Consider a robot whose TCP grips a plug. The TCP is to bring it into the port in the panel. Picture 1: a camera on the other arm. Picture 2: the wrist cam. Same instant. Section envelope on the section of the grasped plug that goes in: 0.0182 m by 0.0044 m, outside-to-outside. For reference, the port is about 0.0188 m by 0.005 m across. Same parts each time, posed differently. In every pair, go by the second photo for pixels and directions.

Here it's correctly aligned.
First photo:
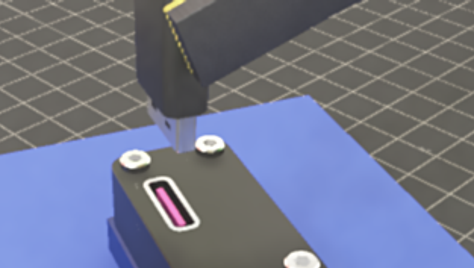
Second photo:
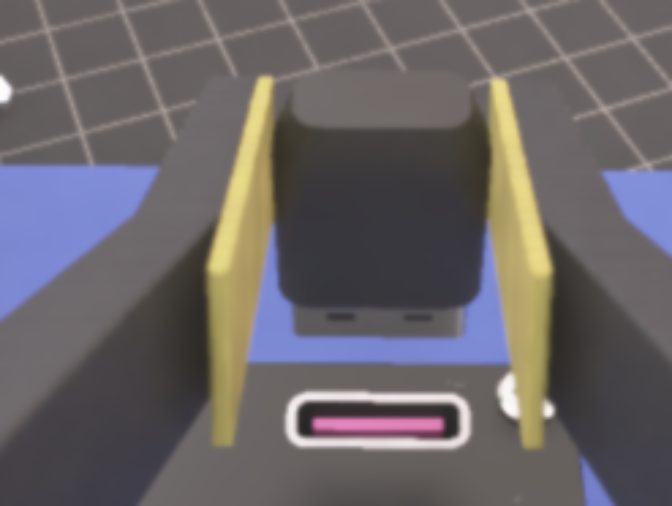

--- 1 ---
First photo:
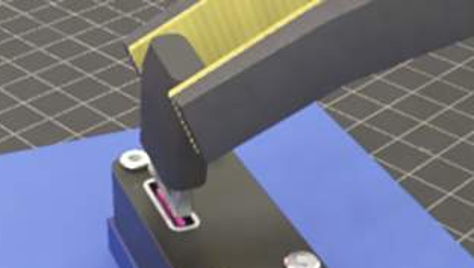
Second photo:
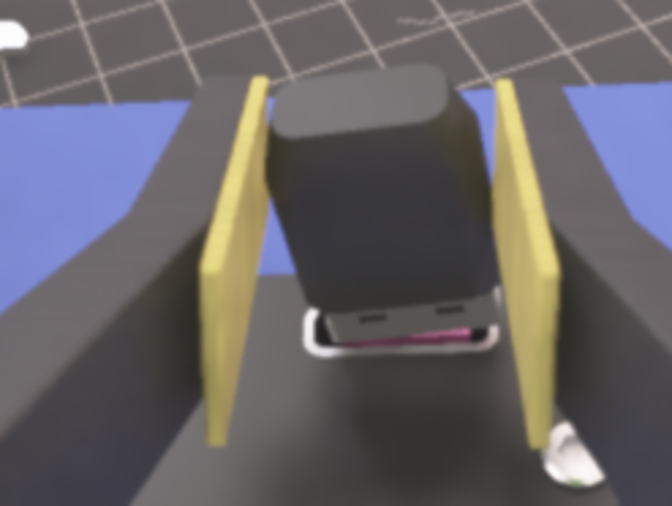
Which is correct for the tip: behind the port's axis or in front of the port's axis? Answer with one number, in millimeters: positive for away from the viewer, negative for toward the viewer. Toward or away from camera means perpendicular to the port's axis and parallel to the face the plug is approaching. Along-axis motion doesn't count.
-0.7
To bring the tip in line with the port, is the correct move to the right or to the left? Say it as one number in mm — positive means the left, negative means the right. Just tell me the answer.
1.7
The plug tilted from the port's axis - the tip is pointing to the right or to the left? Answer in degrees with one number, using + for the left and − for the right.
-7
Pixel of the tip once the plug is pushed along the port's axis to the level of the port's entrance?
x=417, y=330
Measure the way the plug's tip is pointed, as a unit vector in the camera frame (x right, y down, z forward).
[0.17, 0.78, 0.61]

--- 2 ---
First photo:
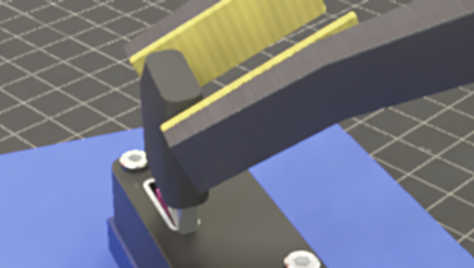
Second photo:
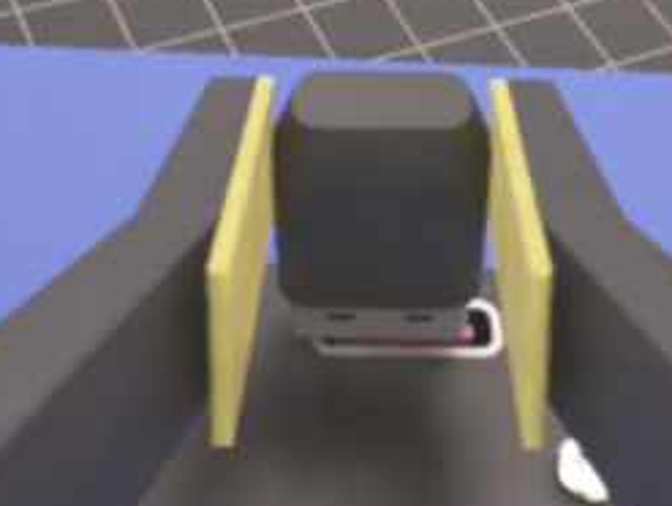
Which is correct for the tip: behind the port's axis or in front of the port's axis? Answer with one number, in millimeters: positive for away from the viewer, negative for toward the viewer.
-1.1
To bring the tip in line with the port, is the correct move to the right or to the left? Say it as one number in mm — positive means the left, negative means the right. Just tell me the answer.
-2.9
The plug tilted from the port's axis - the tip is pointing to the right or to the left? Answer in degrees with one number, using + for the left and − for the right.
-8
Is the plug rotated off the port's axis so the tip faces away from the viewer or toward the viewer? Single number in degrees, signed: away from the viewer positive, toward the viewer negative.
-3
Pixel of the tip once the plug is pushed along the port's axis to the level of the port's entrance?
x=377, y=329
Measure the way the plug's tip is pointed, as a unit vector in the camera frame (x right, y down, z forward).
[-0.02, 0.79, 0.61]
